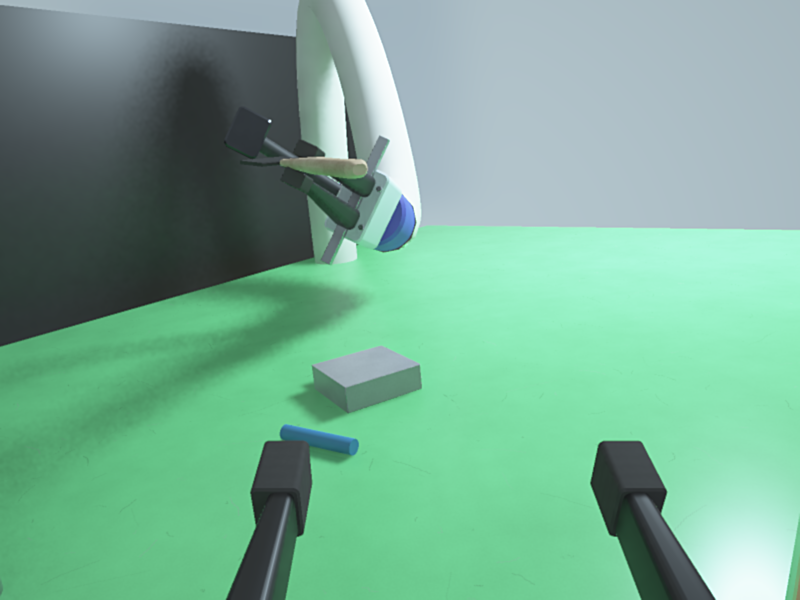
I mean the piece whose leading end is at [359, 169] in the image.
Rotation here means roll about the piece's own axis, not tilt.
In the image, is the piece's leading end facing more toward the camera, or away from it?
Toward
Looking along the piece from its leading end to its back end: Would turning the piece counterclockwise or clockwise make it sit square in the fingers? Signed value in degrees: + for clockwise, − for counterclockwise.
+31
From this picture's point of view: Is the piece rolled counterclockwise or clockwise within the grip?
Counterclockwise
